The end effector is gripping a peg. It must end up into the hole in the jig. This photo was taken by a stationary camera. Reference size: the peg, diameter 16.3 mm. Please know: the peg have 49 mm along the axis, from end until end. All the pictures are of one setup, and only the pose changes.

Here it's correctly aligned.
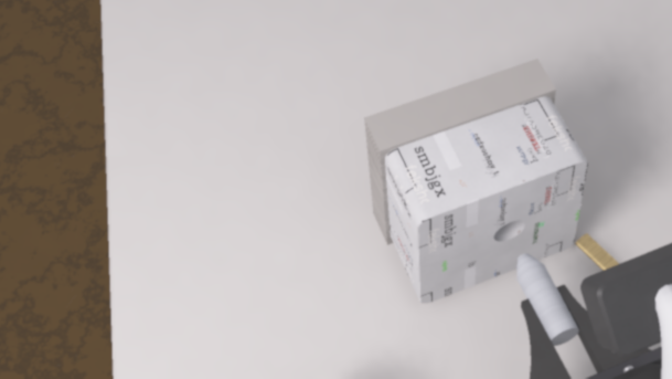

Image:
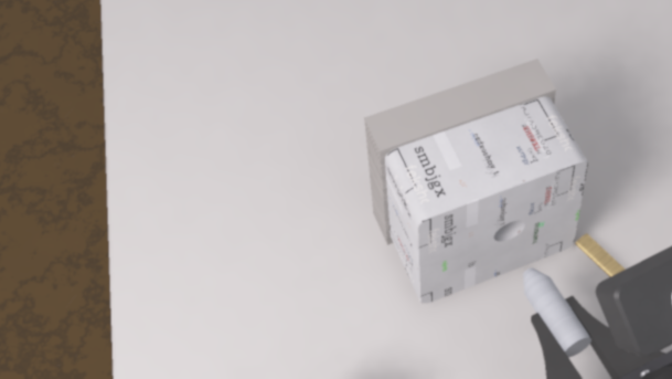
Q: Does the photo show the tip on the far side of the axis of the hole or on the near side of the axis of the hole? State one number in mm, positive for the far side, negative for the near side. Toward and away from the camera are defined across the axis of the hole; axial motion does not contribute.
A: +4.6

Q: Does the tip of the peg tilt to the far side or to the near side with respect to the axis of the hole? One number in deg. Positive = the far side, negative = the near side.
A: +1

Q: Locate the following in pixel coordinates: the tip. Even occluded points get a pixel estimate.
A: [528, 271]

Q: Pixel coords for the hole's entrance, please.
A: [509, 231]

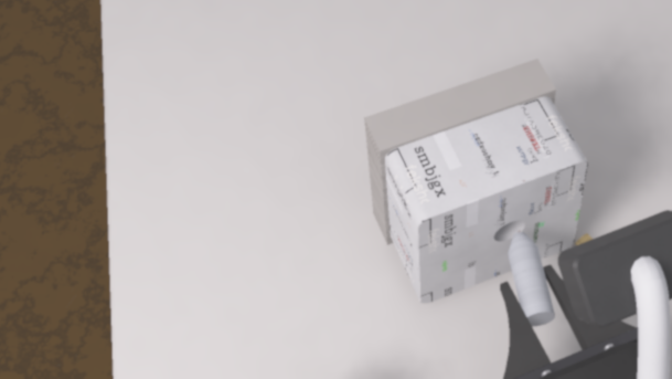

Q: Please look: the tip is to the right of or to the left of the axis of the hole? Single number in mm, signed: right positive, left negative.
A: +3.6

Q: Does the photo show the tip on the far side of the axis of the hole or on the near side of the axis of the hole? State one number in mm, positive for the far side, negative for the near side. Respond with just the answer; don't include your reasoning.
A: -0.7

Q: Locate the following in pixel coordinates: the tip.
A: [519, 234]

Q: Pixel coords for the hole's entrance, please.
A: [509, 231]

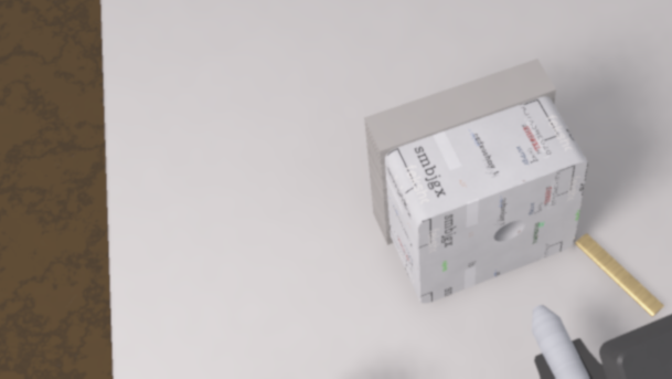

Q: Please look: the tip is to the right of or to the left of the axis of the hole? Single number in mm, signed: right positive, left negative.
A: -5.1

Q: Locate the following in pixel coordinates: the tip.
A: [538, 308]

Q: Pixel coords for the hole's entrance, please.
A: [509, 231]

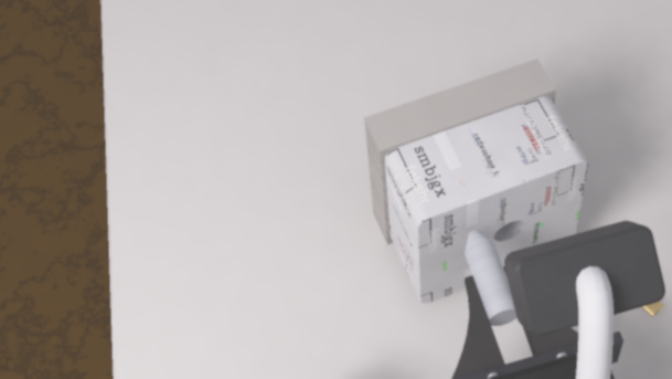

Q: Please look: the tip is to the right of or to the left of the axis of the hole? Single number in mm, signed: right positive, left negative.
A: -17.1

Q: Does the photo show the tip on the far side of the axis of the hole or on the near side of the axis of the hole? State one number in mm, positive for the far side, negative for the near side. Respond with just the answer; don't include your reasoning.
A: -24.8

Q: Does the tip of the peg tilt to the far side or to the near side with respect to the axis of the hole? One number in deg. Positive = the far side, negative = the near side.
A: +2

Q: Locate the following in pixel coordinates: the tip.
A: [474, 233]

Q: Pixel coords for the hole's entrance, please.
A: [509, 231]

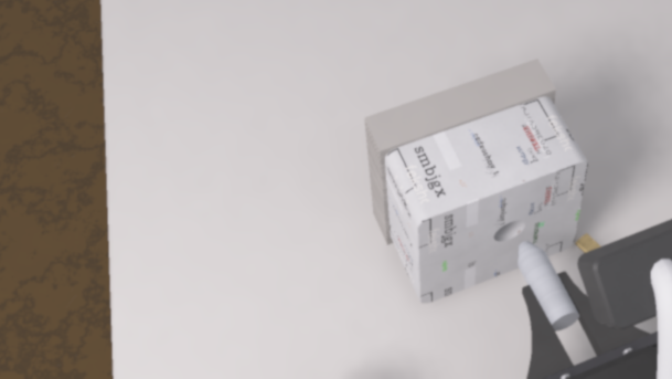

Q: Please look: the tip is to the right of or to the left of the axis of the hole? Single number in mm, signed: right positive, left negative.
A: +3.6

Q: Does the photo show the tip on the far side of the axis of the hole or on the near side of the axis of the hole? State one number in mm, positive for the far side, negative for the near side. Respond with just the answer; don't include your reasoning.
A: +4.1

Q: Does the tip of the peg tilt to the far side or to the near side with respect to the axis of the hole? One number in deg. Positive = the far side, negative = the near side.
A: +2

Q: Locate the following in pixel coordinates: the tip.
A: [524, 244]

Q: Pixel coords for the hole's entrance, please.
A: [509, 231]

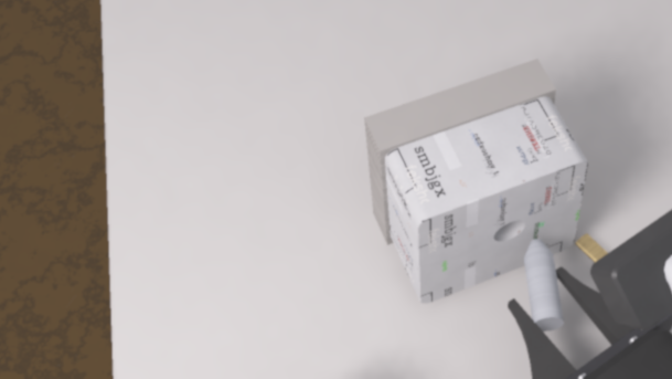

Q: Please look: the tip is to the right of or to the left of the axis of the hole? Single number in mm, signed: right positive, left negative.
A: +10.1

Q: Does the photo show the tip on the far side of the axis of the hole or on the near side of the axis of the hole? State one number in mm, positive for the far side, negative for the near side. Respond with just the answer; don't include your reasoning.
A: +21.7

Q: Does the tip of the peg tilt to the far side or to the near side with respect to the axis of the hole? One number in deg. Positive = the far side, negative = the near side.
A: +6

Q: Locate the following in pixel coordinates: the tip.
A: [536, 242]

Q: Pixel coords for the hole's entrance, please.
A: [509, 231]
